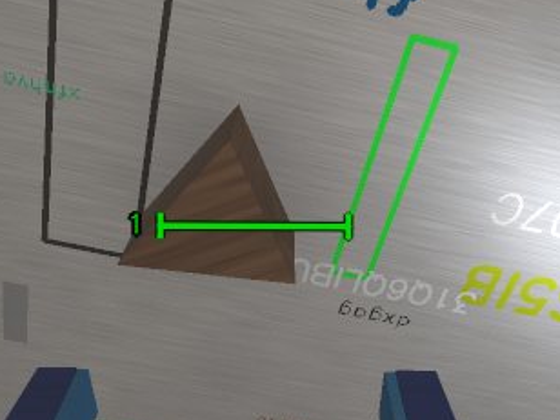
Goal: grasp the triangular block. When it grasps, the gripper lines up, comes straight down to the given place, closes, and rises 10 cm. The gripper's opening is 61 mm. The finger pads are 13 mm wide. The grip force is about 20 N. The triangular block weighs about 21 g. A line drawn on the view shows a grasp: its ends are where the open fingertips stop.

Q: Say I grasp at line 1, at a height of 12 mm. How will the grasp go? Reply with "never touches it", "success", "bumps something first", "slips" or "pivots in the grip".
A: bumps something first
